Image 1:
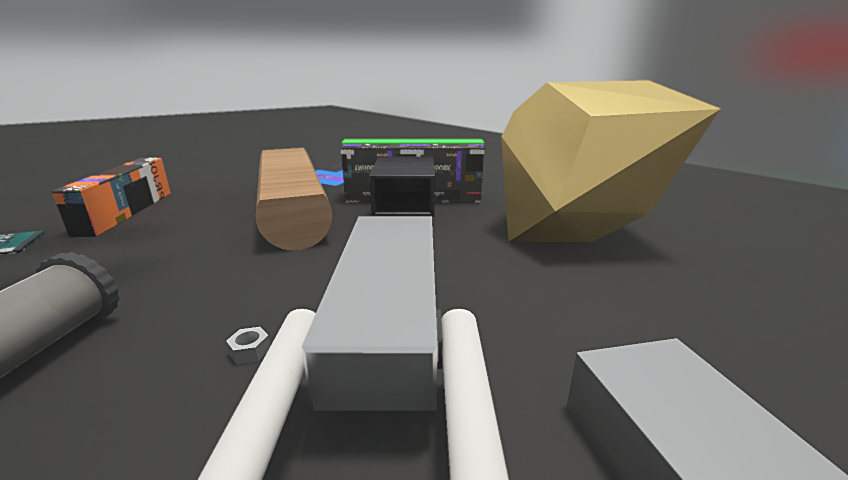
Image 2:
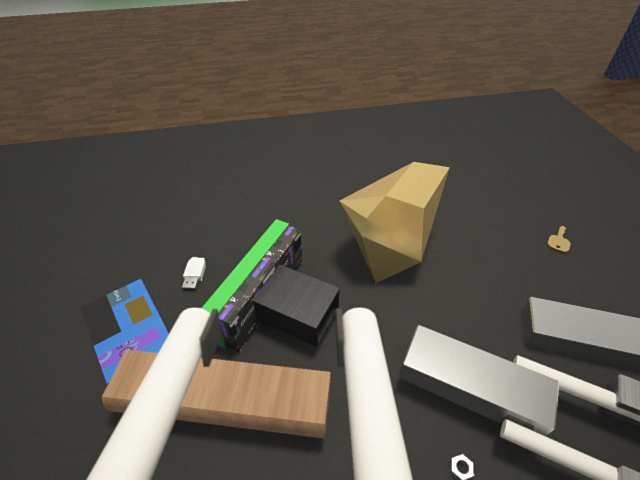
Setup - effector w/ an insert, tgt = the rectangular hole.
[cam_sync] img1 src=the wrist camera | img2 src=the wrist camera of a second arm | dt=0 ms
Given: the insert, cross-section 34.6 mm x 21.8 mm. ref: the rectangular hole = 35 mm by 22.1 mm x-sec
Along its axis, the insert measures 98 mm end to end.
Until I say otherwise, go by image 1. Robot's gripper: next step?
It's lined up and straight, so push it straight in.
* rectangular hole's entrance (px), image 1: (402,196)
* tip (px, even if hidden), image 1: (396,236)
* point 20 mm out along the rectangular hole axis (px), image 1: (400,206)
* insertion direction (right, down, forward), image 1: [0.00, -0.40, 0.92]
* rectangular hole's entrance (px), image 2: (328,317)
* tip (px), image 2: (407,350)
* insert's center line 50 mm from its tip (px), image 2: (477,379)
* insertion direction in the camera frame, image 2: [-0.89, -0.32, 0.32]
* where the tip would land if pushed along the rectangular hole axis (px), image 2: (328,317)
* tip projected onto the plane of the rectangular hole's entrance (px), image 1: (402,196)
